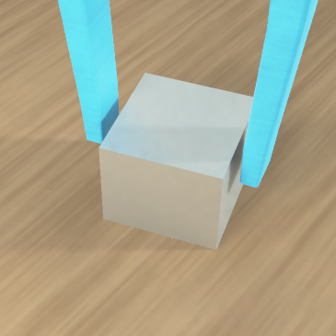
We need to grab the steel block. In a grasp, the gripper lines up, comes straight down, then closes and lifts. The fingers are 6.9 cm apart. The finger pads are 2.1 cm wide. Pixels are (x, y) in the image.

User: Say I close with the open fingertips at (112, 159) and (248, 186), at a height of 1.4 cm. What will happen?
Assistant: It's held firmly, and lifts cleanly.
